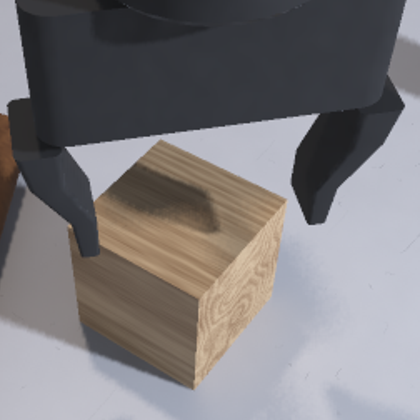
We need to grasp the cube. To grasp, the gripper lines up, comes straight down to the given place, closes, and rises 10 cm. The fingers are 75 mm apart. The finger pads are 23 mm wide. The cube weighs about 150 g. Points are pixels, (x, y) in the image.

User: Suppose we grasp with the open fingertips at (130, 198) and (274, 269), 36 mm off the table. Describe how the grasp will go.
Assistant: It's held firmly, and lifts cleanly.
